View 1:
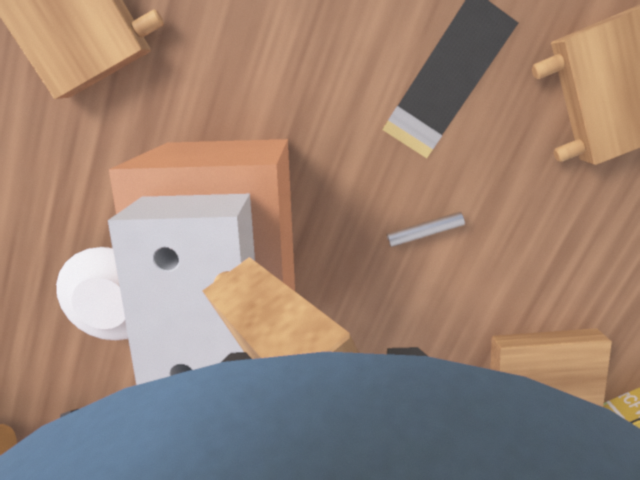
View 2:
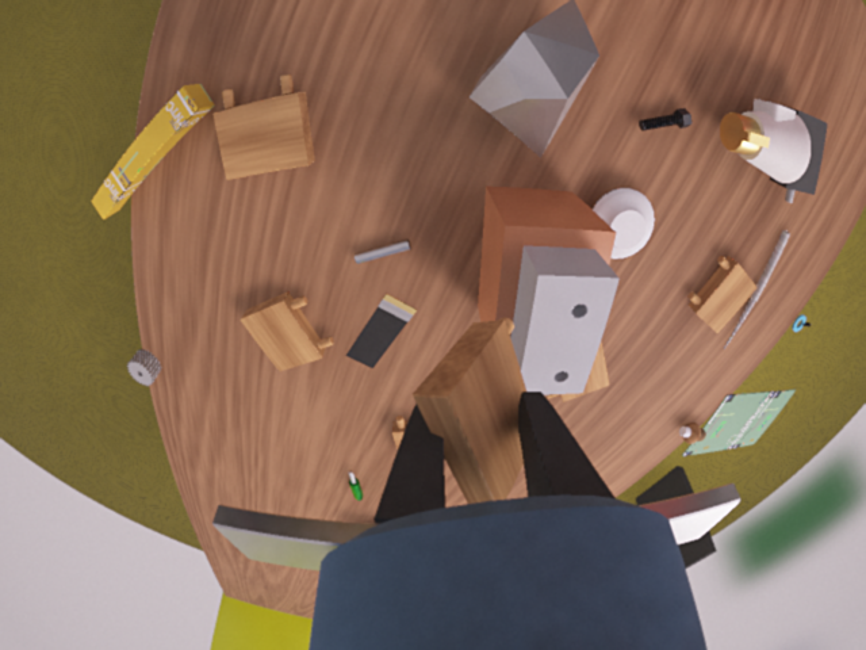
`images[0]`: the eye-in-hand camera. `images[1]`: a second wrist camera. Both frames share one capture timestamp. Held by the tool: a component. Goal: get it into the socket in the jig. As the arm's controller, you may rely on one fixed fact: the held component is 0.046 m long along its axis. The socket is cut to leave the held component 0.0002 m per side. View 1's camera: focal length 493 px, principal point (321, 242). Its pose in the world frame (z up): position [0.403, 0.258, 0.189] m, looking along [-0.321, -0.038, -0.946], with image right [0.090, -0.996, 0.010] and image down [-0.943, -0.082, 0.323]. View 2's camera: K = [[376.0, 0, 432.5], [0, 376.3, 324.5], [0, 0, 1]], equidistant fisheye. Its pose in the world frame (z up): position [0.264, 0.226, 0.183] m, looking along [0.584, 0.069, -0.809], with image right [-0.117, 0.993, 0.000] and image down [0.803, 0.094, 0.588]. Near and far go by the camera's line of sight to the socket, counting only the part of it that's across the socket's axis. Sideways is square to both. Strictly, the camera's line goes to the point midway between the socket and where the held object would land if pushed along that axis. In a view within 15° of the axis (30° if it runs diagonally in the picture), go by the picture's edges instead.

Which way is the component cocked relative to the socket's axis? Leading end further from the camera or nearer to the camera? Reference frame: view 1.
Further
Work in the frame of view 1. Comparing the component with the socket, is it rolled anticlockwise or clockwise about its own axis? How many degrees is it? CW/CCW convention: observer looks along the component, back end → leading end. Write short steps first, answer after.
Across its leading end, its midline runs from (248, 340) to (266, 326)
Matched to the socket, that would run from (246, 336) to (267, 329)
So it's rolled about 25° anticlockwise
Final answer: Anticlockwise, 25°
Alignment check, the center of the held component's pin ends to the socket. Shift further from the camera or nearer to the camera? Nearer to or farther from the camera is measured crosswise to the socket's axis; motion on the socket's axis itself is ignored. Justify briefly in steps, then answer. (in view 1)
View 1: leading end at (257, 333), socket at (174, 319)
View 2: leading end at (519, 363), socket at (570, 346)
Let g be the gap along the axis, d the offset away from view 1's camera, and s the offset to the right in view 1
s ≈ 19.5 mm
In view 1 it looks -5.7 mm out along the axis: 0.52 g + 0.84 d - 0.12 s = -5.7
In view 2 it looks -1.9 mm out along the axis: 0.69 g - 0.4 d - 0.6 s = -1.9
Solving: g = 8.7 mm, d = -9.4 mm
Final answer: Further
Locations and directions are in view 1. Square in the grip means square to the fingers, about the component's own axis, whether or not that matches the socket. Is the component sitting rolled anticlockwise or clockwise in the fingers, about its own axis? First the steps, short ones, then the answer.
Across its leading end, its midline runs from (248, 340) to (266, 326)
Square in the fingers, that would run from (246, 336) to (267, 329)
So it's rolled about 24° anticlockwise
Final answer: Anticlockwise
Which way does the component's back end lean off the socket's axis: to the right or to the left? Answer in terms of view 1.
Right
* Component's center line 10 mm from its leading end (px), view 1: (276, 352)
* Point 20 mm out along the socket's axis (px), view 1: (148, 363)
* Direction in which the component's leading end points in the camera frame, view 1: [-0.51, -0.27, 0.82]
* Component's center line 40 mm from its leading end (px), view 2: (469, 446)
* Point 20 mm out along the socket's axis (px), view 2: (586, 383)
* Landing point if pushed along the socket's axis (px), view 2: (515, 347)
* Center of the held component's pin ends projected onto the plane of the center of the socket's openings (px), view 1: (261, 315)
